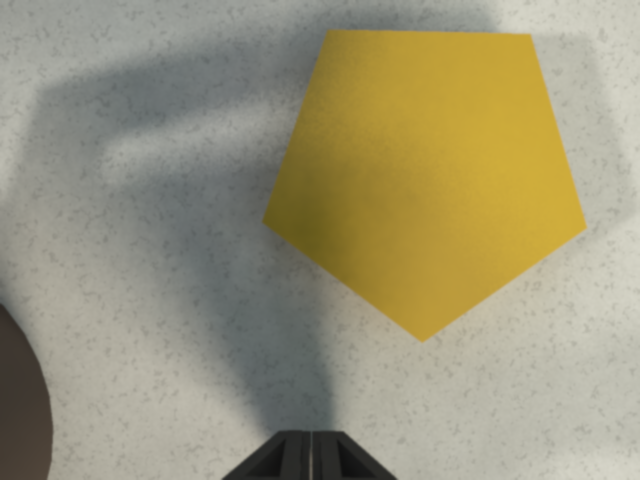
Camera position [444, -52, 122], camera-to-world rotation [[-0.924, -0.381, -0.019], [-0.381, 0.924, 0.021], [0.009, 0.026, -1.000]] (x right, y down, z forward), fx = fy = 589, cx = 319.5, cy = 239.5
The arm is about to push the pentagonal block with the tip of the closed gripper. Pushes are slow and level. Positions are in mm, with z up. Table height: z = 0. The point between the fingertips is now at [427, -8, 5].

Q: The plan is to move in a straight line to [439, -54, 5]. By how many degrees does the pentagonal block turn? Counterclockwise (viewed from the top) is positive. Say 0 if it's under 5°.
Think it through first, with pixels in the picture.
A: The push goes from [311, 456] to [340, 224].
In the picture, it goes mostly up.
The center of mass is at [419, 175].
The push's line passes left of the center of mass.
Pushing up, left of the center of mass, turns it clockwise.
Answer: -11
